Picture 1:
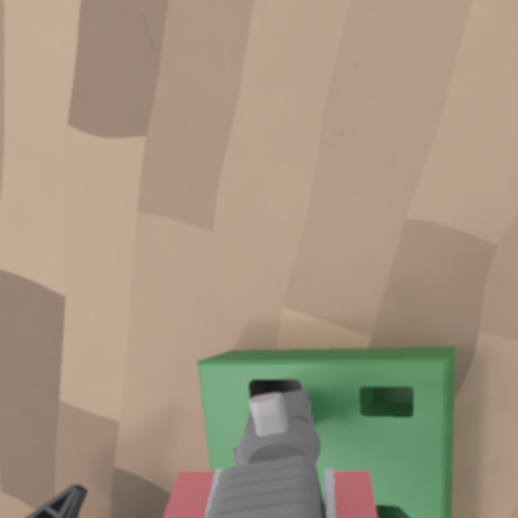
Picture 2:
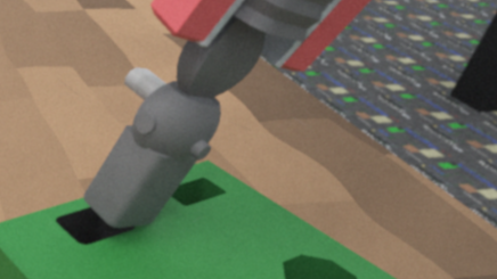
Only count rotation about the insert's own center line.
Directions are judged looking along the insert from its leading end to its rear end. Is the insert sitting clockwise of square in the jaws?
Yes
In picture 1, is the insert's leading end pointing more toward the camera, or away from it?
Away
